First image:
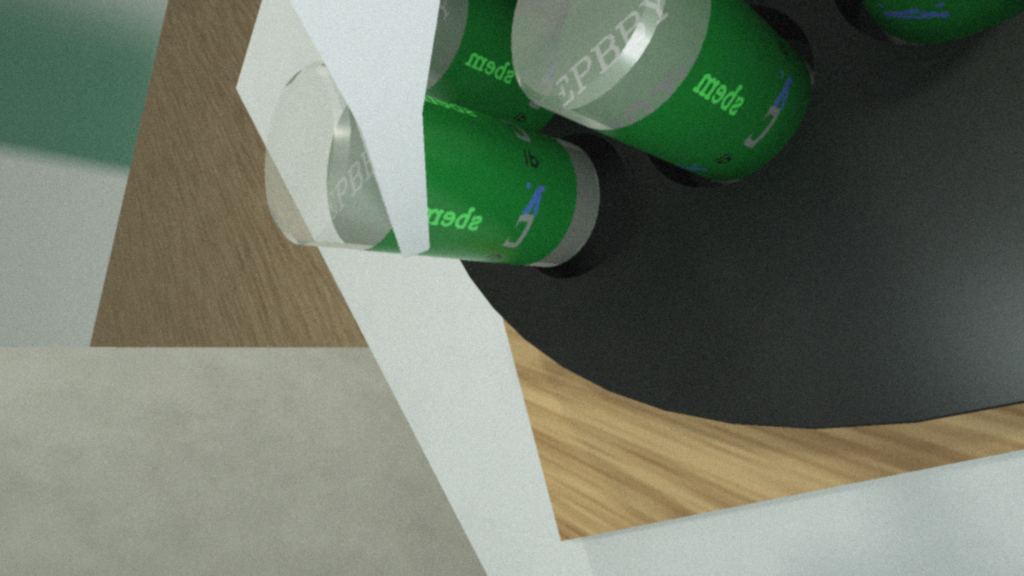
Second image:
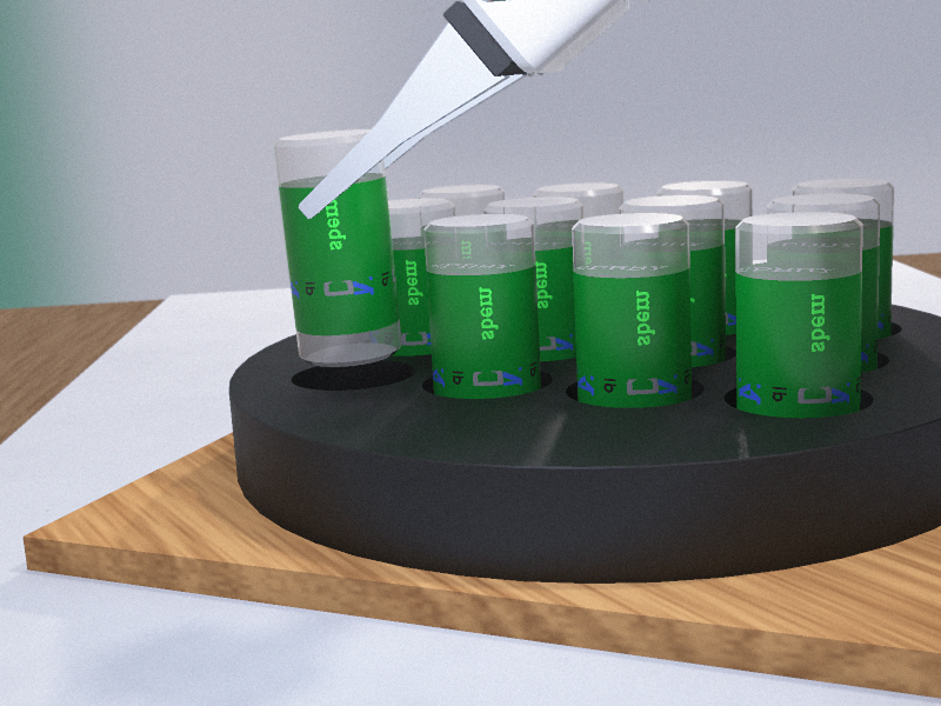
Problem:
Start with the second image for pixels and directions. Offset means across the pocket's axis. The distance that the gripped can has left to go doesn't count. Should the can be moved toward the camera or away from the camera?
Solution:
away from the camera
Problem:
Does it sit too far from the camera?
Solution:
No.
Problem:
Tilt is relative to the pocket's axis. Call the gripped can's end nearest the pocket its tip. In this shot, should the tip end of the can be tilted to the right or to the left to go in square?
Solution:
It should be tilted to the left.
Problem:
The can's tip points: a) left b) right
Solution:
b
